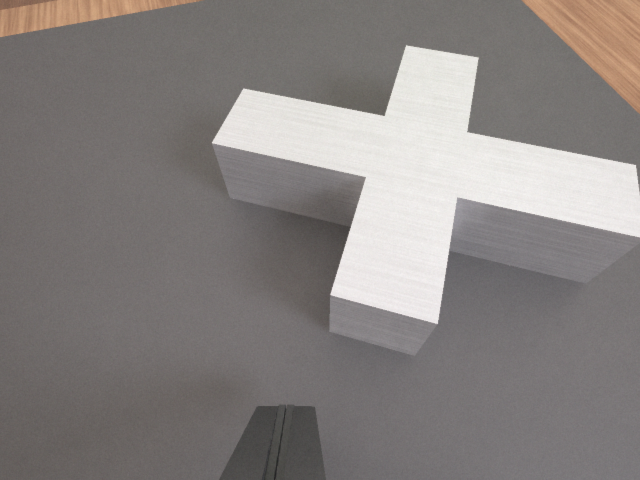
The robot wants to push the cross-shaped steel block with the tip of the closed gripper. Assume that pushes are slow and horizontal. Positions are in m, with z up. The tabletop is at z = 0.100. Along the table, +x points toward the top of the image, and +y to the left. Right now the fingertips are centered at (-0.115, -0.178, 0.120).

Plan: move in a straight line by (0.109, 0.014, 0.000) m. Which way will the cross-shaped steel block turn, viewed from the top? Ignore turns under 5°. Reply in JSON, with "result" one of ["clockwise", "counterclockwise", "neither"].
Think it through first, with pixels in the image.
The push goes from (286, 416) to (264, 122).
In the image, it goes mostly up.
The center of mass is at (409, 183). Projected to the push's height, it's at (411, 176).
The push's line passes left of the center of mass.
Pushing up, left of the center of mass, turns it clockwise.
Answer: {"result": "clockwise"}

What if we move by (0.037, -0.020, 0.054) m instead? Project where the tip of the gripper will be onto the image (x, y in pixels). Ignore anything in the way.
(376, 171)

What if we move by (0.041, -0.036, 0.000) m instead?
(406, 275)

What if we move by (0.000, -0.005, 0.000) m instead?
(305, 416)

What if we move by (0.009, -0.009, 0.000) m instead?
(320, 380)

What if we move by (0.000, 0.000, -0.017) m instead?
(291, 424)
